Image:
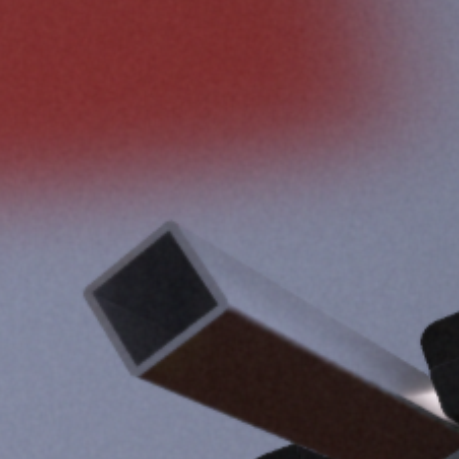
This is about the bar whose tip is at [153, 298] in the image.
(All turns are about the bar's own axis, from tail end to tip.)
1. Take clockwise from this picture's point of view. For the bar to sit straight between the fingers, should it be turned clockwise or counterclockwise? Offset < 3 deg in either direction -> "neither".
Clockwise
